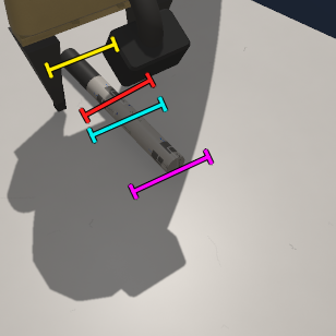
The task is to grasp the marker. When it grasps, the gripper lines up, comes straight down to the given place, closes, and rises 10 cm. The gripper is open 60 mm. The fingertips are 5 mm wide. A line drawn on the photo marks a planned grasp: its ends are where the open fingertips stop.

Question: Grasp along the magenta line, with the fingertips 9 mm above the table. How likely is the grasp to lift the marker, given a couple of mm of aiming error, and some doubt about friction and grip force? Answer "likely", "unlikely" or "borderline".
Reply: unlikely
